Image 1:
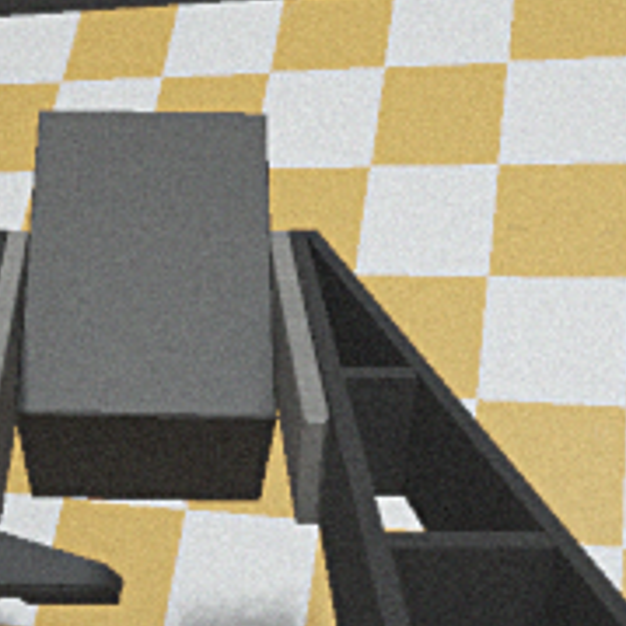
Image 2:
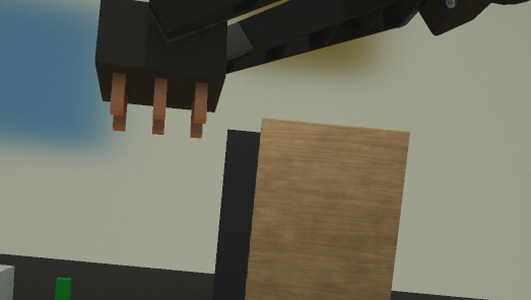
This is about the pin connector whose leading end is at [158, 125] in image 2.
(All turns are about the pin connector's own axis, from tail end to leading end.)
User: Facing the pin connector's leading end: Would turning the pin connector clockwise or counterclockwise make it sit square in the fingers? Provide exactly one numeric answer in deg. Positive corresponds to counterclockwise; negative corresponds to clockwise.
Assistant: -1.2
